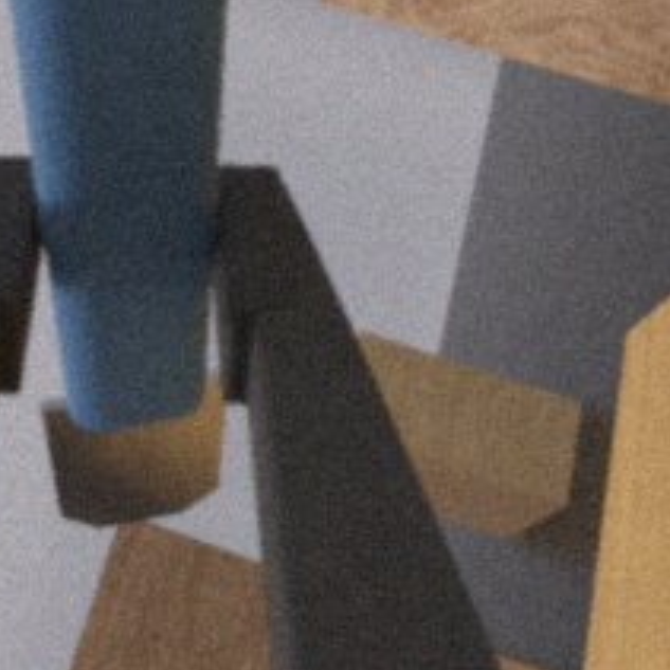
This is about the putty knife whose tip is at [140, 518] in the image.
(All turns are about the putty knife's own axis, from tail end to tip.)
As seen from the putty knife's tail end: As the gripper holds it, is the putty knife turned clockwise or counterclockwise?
Counterclockwise

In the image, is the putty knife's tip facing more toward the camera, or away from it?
Away
